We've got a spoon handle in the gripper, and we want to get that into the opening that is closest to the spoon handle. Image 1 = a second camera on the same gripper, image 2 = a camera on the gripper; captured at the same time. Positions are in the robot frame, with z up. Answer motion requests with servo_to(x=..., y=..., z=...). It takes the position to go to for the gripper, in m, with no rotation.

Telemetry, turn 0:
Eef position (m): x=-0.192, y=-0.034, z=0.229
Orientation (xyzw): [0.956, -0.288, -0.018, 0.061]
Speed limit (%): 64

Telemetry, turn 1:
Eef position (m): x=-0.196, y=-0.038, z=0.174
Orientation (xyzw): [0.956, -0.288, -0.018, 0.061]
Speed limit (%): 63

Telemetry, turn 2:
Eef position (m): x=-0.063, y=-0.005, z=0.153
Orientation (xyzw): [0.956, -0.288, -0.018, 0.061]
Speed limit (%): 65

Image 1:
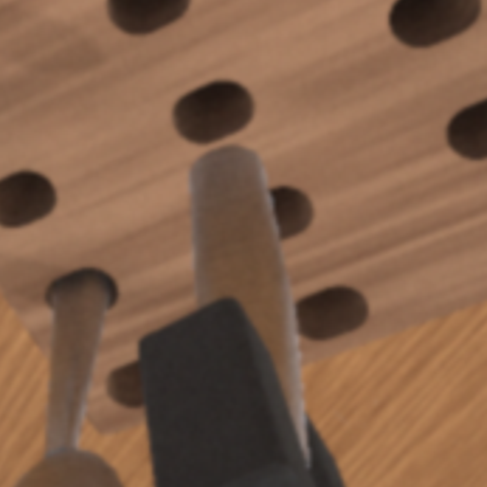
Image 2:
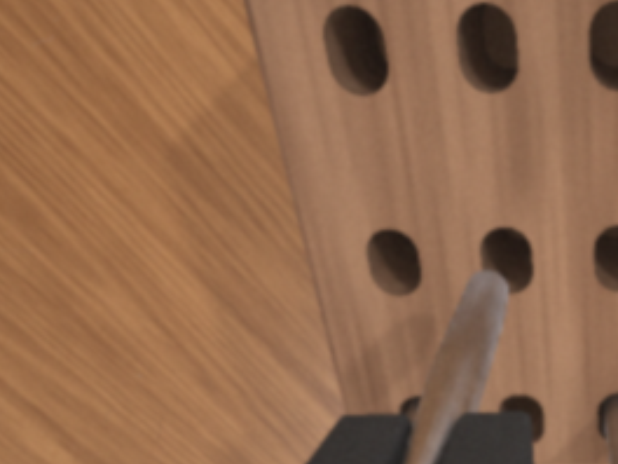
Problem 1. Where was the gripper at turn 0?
x=-0.192, y=-0.034, z=0.229
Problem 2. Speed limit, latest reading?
65%
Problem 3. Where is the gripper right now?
x=-0.063, y=-0.005, z=0.153
